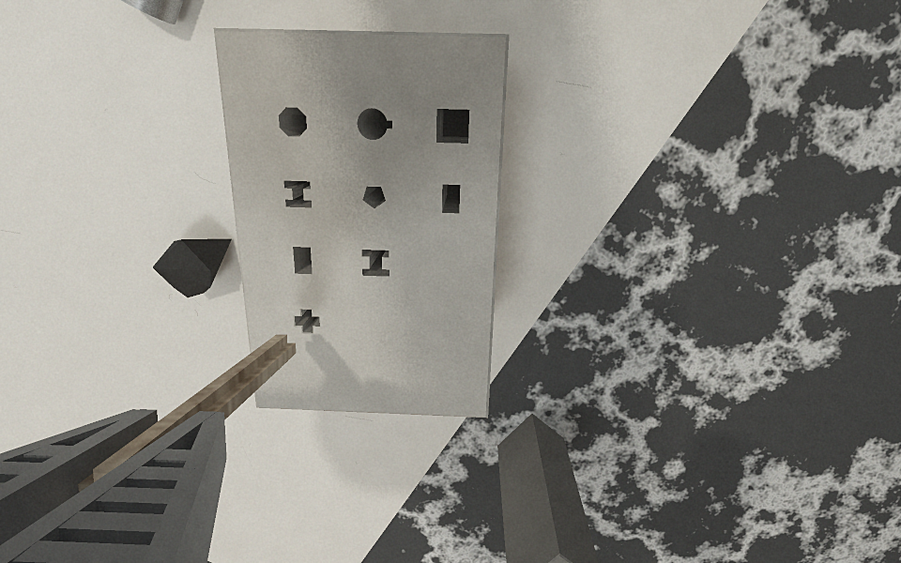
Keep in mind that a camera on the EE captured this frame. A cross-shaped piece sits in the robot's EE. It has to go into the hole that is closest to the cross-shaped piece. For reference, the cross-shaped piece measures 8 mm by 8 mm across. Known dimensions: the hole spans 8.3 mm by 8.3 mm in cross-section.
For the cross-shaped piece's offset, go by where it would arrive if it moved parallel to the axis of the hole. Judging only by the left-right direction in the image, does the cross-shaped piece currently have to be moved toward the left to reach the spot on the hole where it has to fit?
No
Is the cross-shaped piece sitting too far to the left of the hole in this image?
Yes
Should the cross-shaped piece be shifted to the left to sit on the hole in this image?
No
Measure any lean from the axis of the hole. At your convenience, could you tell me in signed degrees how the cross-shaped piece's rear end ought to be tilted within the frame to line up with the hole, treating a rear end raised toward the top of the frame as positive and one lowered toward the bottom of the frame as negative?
-9°
